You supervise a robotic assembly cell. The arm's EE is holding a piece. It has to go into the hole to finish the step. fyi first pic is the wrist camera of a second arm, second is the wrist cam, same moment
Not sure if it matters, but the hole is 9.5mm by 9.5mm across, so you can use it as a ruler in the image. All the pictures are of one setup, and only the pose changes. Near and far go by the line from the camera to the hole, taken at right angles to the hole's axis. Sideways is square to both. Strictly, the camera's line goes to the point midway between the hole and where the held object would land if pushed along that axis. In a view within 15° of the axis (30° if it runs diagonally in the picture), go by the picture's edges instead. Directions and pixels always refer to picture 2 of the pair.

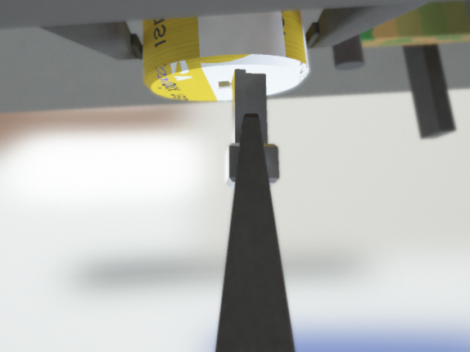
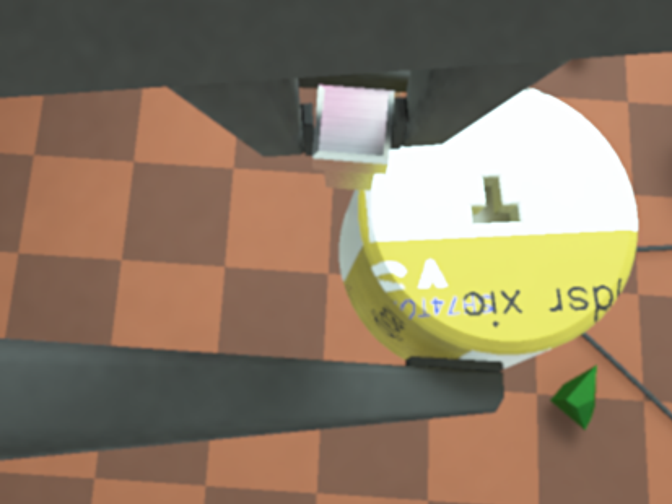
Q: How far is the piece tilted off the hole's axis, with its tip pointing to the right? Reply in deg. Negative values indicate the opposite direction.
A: 2.3
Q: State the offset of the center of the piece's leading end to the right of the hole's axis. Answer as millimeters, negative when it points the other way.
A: -26.7
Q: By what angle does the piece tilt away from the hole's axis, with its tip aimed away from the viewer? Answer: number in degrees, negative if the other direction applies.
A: 5.7

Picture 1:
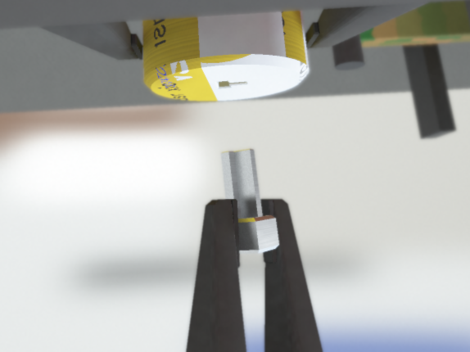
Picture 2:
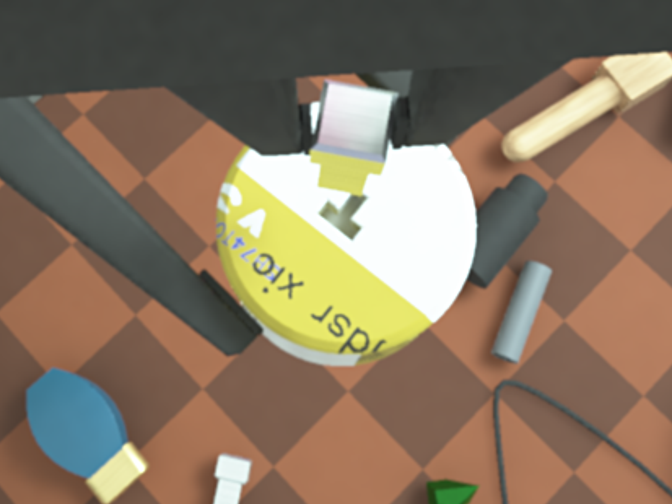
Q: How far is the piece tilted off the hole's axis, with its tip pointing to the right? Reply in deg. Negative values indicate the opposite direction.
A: -2.0
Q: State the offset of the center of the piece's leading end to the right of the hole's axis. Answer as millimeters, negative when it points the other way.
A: -1.6
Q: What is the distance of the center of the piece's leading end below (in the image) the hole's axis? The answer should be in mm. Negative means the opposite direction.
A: -2.8
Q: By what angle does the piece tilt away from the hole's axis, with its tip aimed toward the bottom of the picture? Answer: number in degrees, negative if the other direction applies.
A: 1.5

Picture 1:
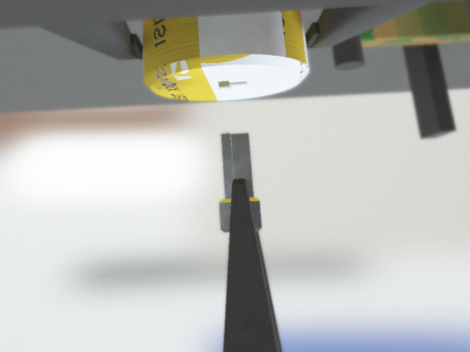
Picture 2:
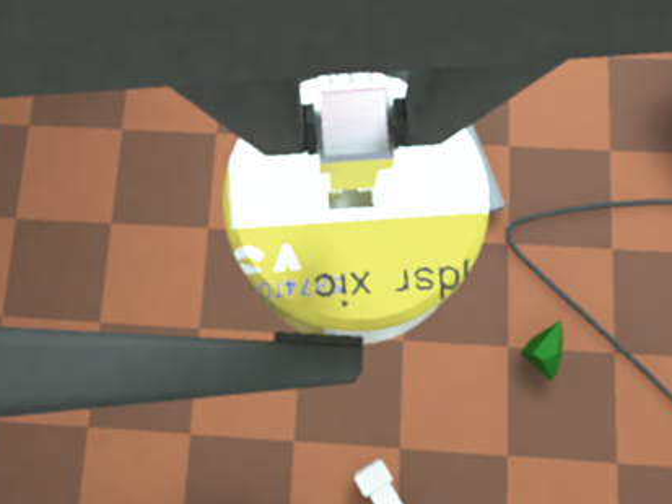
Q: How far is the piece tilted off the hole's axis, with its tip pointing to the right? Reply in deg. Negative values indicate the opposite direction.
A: 0.0
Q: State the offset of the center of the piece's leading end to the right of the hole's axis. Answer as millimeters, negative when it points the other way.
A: 0.0
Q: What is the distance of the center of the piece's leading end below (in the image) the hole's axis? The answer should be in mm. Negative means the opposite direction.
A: 0.0
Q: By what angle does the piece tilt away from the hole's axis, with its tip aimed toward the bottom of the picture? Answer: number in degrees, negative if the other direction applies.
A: 0.0

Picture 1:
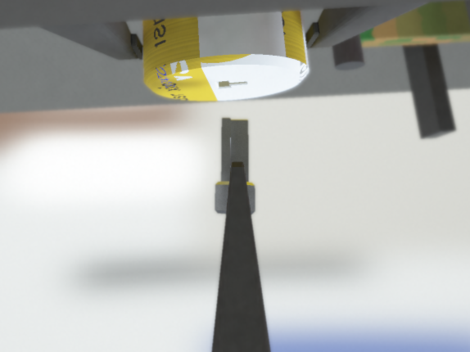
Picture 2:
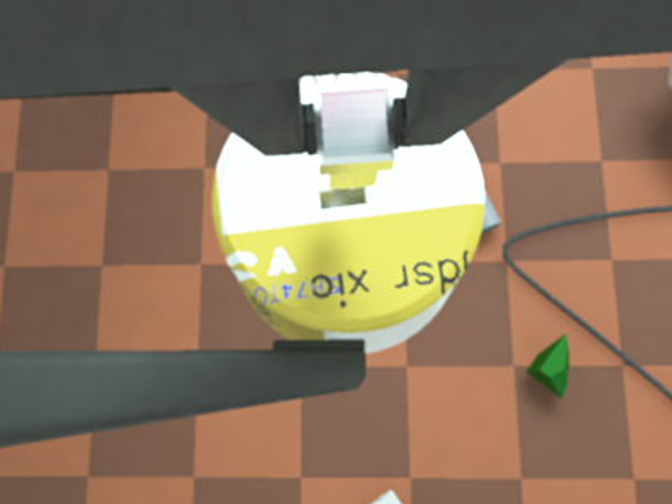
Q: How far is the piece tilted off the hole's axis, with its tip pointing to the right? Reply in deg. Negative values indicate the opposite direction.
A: -0.6
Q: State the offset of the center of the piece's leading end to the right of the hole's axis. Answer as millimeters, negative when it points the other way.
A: 1.9
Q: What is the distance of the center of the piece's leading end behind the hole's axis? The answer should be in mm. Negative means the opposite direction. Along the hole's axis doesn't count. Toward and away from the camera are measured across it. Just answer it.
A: 0.4
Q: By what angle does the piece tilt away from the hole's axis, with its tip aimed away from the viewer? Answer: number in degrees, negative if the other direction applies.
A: 4.2
